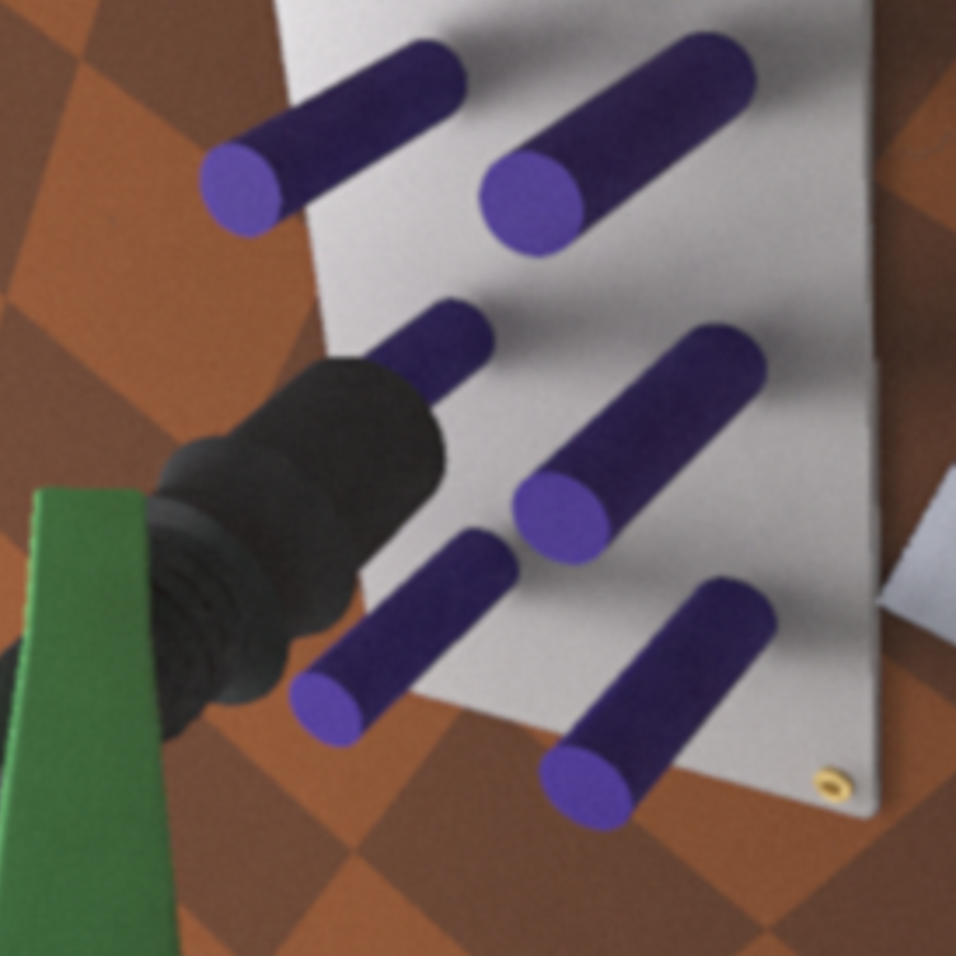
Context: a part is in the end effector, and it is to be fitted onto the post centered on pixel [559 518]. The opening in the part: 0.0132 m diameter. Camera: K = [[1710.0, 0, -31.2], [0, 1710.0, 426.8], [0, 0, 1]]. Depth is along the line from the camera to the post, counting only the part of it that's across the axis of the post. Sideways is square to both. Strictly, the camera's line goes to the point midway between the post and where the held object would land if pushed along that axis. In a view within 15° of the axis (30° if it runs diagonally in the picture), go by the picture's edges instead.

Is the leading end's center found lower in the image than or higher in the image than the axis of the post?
higher

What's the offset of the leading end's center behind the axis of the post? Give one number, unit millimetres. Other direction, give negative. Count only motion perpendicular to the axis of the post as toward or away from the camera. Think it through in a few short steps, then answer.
Leading end at (365, 435), post at (559, 518)
Gap along the axis ≈ 14.5 mm
Pushed straight on, it lands at (431, 383)
Its miss has a component of 0.2 px away from the viewer
Scale that way ≈ 6.54 px/mm
Offset = 0.2 / 6.54 = 0.0 mm
So: 0.0

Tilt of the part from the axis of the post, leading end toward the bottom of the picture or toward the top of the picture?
up

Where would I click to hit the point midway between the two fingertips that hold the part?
(87, 651)

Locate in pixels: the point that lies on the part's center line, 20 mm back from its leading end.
(273, 520)

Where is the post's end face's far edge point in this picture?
(527, 543)

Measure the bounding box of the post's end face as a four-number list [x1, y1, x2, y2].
[511, 472, 608, 564]

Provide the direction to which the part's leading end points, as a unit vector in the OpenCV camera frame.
[0.64, -0.46, 0.61]

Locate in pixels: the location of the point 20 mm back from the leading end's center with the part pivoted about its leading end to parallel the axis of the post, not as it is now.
(264, 513)
